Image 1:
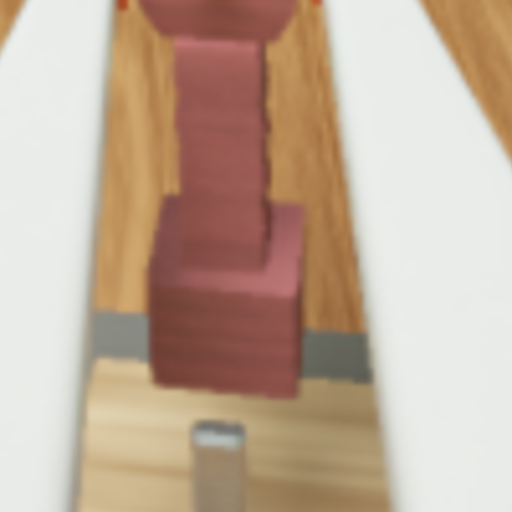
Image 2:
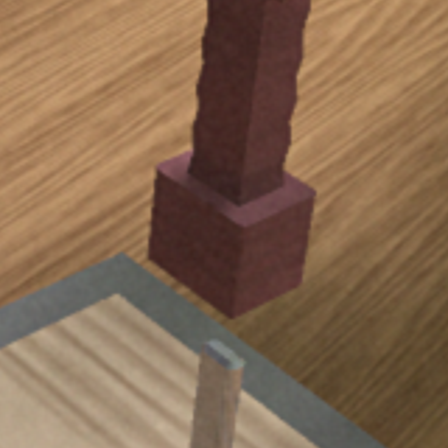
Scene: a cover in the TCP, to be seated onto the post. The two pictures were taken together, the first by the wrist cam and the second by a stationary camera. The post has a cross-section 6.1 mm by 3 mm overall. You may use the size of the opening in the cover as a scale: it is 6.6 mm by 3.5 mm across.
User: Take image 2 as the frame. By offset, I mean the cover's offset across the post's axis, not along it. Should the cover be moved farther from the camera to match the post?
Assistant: No
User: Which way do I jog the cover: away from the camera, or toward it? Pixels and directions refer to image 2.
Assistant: toward
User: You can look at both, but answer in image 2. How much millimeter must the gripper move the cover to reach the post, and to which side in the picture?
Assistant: 1.3 mm to the right
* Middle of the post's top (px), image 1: (218,427)
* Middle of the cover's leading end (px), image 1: (230,345)
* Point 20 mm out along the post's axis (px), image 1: (213,279)
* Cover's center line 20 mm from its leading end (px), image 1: (225,190)
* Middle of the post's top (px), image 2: (223,350)
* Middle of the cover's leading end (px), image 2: (223,271)
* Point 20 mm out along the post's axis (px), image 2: (241,218)
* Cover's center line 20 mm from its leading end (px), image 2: (241,132)
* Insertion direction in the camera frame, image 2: [-0.05, 0.83, 0.56]
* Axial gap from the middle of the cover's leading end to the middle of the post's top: 11.3 mm
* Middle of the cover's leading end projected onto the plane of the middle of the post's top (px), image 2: (214,344)
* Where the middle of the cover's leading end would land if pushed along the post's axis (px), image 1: (232,427)
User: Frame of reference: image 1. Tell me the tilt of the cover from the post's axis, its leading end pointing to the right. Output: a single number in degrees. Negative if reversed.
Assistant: 0
